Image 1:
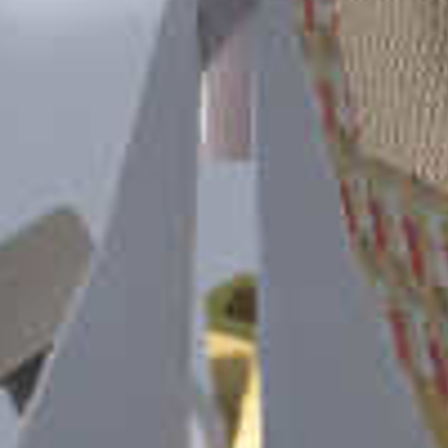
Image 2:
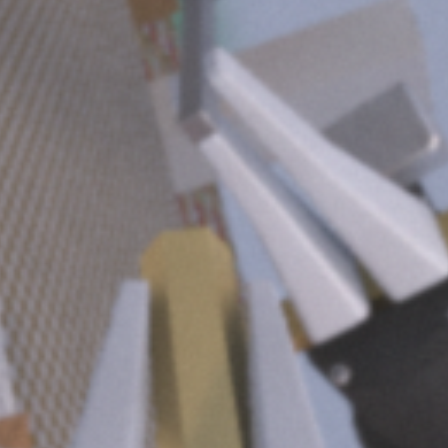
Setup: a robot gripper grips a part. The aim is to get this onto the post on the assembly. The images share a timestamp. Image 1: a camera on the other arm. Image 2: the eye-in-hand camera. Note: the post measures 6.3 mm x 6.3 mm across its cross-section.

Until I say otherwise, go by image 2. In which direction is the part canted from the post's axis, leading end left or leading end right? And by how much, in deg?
left, 7.1 degrees
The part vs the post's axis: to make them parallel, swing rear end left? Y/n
yes
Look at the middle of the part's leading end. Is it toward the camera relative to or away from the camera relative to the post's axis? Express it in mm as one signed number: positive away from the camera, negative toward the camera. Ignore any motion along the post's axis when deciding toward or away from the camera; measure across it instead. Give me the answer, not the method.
1.8
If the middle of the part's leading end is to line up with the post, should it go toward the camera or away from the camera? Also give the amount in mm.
toward, 1.8 mm
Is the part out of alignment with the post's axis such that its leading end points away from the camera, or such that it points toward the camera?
toward
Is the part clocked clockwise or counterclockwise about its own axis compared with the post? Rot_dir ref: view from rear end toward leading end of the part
counterclockwise
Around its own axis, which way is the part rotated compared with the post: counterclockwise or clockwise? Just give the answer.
counterclockwise
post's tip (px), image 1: (228, 144)
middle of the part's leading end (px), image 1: (248, 305)
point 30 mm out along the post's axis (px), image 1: (228, 277)
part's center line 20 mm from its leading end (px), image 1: (258, 411)
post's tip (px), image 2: (198, 129)
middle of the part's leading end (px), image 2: (184, 251)
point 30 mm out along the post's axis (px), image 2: (198, 218)
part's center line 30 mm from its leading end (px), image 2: (206, 419)
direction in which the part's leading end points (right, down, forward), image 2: [-0.11, -0.75, 0.65]
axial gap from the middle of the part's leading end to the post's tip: 37.0 mm
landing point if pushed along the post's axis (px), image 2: (187, 136)
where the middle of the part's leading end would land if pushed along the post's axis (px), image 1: (250, 144)
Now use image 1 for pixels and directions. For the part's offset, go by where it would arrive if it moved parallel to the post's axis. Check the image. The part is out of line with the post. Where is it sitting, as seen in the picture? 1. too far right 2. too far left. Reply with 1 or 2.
1
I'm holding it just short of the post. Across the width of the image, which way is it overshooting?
To the right.
